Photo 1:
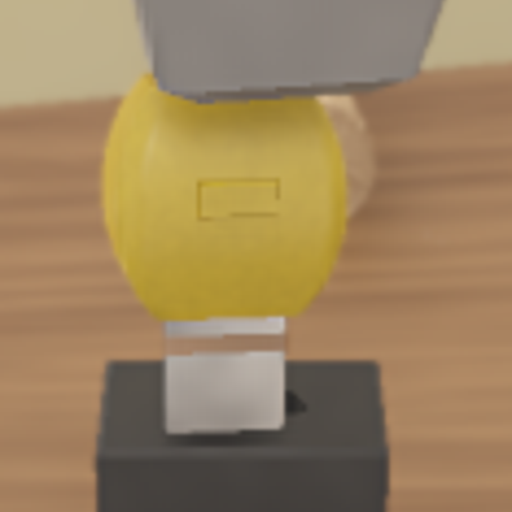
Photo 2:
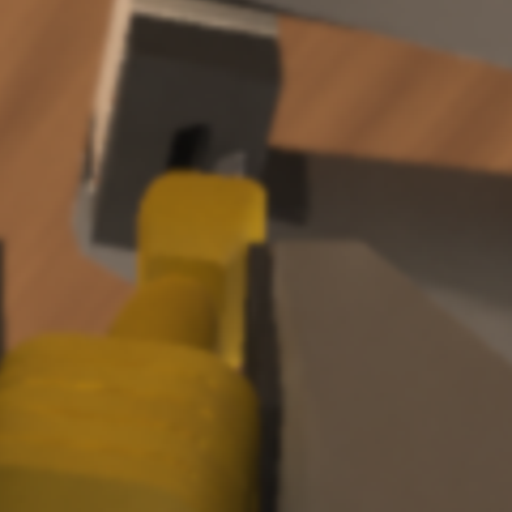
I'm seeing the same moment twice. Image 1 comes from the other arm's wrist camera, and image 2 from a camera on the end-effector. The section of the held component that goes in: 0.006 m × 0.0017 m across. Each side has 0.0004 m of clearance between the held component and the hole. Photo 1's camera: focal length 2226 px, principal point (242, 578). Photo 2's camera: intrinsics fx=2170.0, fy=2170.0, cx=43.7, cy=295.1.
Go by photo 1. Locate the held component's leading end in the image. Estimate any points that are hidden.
(222, 426)
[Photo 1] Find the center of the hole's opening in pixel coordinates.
(242, 401)
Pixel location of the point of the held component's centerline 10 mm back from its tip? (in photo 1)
(223, 229)
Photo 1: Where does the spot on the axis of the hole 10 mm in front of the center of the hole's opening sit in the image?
(242, 221)
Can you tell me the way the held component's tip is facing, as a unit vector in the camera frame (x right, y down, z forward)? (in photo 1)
[-0.01, 0.93, 0.37]
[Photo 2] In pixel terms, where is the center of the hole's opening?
(184, 166)
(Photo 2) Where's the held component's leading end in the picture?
(230, 190)
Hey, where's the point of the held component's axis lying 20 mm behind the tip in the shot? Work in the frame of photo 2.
(175, 334)
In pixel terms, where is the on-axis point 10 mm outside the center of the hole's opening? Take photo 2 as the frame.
(187, 240)
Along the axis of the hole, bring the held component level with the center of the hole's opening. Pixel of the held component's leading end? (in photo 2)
(230, 187)
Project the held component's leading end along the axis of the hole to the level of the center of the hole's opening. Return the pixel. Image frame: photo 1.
(222, 433)
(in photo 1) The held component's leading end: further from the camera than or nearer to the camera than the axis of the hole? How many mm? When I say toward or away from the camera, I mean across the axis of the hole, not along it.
3.3 mm nearer
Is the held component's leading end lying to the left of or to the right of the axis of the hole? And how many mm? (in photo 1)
1.0 mm left
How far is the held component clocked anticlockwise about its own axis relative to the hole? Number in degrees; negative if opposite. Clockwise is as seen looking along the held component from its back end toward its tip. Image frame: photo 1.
9.9
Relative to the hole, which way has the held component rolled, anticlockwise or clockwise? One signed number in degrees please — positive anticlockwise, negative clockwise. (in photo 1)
9.9
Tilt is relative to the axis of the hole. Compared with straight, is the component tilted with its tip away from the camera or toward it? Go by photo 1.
It's tilted with its tip toward the camera.
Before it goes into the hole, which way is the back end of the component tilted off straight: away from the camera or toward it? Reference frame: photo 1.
The back end is tilted 11.5° away from the camera.
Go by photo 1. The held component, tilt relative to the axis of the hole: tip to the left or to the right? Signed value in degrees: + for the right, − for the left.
-0.6
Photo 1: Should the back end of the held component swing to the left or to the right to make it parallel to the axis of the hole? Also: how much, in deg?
0.6 degrees left
